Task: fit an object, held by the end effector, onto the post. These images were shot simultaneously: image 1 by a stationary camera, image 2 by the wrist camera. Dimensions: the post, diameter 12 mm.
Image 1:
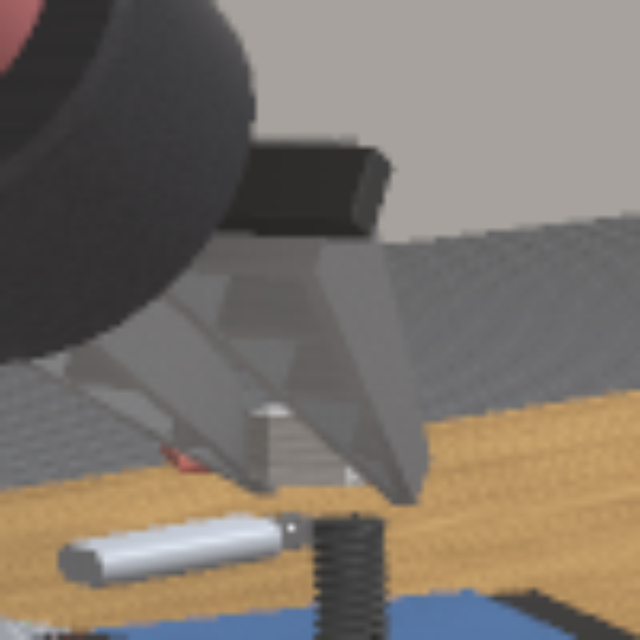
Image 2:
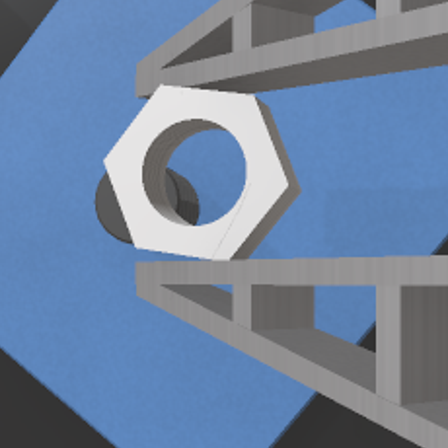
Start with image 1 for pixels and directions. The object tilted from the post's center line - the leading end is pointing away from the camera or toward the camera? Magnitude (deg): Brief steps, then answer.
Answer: If it were straight, the object would be seen about 80° from end-on
It's seen about 85° from end-on
Its tail end leans 85 - 80 = 5° away from the camera, so its leading end points toward the camera
=> Toward, 5 degrees

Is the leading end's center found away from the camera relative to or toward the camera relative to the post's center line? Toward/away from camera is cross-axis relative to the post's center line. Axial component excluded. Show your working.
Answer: Leading end at x=318, y=480, post at x=348, y=520
Gap along the axis ≈ 8.0 mm
Pushed straight on, it lands at x=320, y=533
Its miss has a component of 12.7 px toward the camera
Scale that way ≈ 1.2 px/mm
Offset = 12.7 / 1.2 = 10.6 mm
=> Toward

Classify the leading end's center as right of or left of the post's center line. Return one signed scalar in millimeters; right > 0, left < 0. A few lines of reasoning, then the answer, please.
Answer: Leading end at x=318, y=480, post at x=348, y=520
Gap along the axis ≈ 8.0 mm
Pushed straight on, it lands at x=320, y=533
Its miss has a component of 28.1 px left
Scale that way ≈ 6.65 px/mm
Offset = 28.1 / 6.65 = 4.2 mm
=> -4.2

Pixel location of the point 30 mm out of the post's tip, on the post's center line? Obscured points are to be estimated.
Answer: x=340, y=322

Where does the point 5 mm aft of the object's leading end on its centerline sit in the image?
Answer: x=318, y=446

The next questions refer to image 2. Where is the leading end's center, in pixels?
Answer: x=213, y=179

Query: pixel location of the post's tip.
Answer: x=136, y=200

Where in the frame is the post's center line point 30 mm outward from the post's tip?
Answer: x=83, y=182

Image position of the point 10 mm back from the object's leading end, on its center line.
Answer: x=193, y=172

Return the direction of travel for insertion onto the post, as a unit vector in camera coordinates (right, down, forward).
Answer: [0.25, 0.00, 0.97]

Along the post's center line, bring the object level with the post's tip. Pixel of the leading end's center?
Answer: x=220, y=184

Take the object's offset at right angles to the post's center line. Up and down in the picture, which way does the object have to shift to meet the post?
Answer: Down

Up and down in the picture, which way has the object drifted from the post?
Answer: Up
